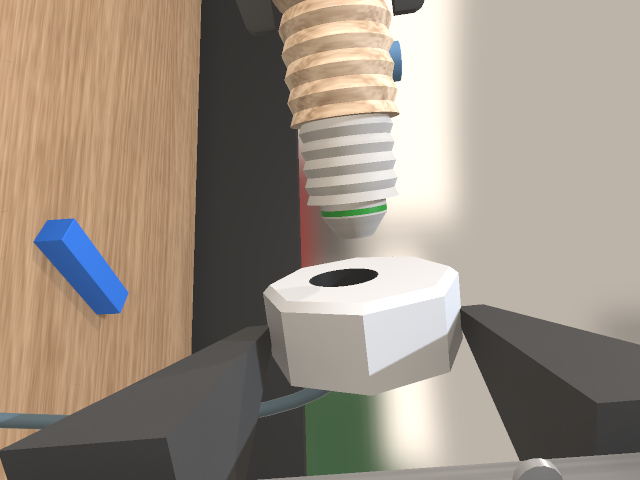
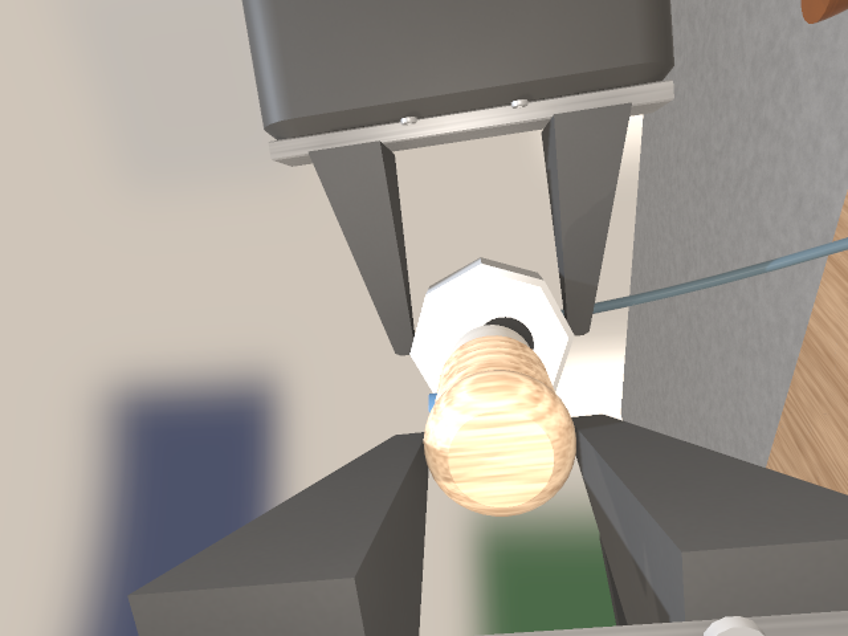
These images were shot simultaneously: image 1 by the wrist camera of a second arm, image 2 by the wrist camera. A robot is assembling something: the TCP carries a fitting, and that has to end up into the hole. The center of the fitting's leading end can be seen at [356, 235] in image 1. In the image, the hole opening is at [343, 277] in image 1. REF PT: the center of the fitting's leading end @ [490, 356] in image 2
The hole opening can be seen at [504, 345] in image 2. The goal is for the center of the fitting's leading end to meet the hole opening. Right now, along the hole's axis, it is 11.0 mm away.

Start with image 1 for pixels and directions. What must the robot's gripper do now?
Move the fitting 4.7 mm left. Then push it straight in.
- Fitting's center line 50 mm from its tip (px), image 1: [336, 37]
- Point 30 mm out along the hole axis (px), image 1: [330, 166]
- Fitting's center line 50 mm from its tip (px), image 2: [496, 419]
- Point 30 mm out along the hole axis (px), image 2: [510, 374]
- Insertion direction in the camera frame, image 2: [0.07, -0.22, 0.97]
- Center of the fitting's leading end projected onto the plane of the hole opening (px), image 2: [489, 347]
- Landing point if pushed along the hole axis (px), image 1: [360, 275]

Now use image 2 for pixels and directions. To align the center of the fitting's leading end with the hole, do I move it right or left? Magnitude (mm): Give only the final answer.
Right, 4.7 mm

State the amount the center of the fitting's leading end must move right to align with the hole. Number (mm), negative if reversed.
4.7
